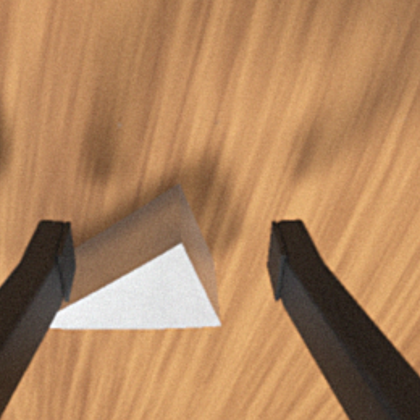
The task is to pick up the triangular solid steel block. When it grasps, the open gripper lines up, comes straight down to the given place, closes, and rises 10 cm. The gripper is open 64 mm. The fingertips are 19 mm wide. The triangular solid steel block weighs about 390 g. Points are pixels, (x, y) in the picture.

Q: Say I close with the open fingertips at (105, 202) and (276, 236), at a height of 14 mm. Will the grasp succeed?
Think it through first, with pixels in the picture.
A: Way in: clear.
The fingers overlap it by 22 mm from their tips.
They meet a corner or a slope.
That's too steep for friction to hold.
Answer: No.
